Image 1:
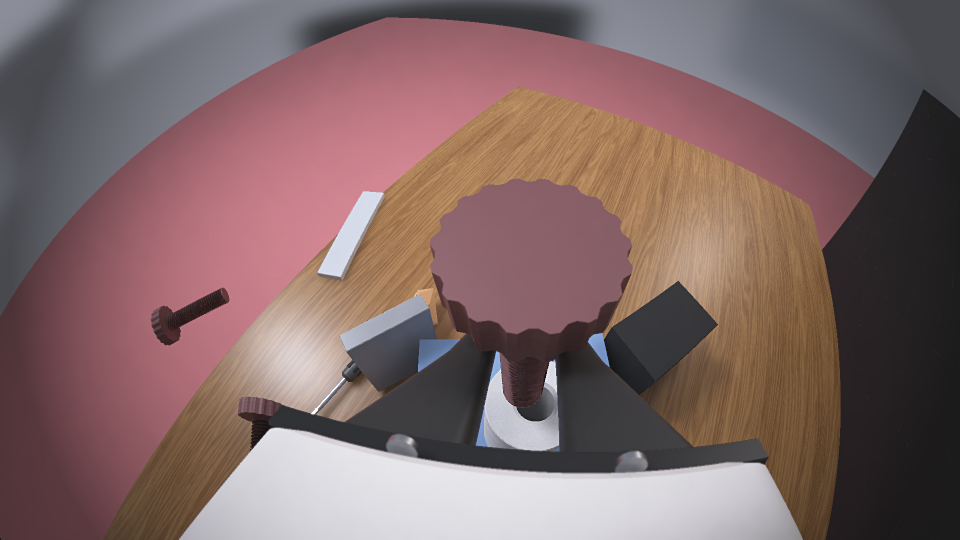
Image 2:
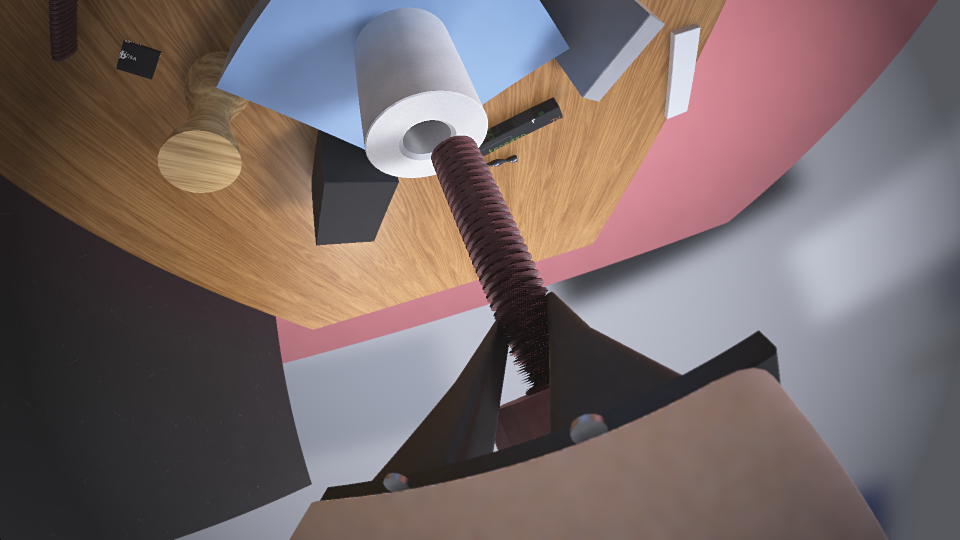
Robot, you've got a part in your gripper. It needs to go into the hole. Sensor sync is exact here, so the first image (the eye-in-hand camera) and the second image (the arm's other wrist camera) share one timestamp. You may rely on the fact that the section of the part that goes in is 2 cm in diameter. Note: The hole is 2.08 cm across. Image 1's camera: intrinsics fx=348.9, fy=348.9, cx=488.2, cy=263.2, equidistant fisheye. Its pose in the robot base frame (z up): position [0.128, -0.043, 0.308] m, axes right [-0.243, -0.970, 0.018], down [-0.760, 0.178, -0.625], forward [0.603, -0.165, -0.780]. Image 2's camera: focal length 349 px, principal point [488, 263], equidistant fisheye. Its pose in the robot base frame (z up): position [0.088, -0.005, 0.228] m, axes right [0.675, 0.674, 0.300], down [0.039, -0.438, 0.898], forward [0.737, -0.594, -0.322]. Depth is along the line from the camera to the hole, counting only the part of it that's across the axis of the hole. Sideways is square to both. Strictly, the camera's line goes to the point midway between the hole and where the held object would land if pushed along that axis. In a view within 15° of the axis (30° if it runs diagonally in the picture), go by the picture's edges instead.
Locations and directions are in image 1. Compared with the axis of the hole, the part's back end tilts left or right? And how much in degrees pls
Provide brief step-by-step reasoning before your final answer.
Tip at [522, 389]
50 mm back along its center line: [525, 349]
If it were straight, that would be at [536, 348]
The difference has a component of 9.8 px left
At about 2.67 px/mm, that's 9.8 / 2.67 = 3.7 mm
Its back end leans asin(3.7 / 50) = 4° that way, so its tip points right
Answer: 4° left
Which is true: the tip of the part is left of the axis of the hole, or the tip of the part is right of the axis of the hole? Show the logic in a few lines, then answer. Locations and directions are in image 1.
Tip at [522, 389], hole at [535, 401]
Gap along the axis ≈ 9.9 mm
Pushed straight in, it lands at [520, 395]
Its miss has a component of 16.4 px left
Scale that way ≈ 1.9 px/mm
Offset = 16.4 / 1.9 = 8.6 mm
Answer: left
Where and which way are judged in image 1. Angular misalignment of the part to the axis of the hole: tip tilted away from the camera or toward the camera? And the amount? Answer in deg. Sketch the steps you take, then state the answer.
Tip at [522, 389]
50 mm back along its center line: [525, 349]
If it were straight, that would be at [536, 348]
The difference has a component of 4.3 px toward the camera
At about 2.41 px/mm, that's 4.3 / 2.41 = 1.8 mm
Its back end leans asin(1.8 / 50) = 2° that way, so its tip points away from the camera
Answer: 2° away
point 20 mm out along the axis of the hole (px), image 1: [541, 390]
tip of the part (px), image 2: [453, 151]
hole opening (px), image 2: [428, 141]
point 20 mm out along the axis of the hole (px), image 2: [438, 178]
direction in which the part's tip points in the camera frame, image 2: [-0.36, -0.86, 0.36]
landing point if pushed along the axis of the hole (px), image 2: [447, 134]
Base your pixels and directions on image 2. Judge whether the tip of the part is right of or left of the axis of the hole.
right
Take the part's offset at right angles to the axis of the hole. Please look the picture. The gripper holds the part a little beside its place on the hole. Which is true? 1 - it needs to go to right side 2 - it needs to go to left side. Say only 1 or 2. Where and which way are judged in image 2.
2
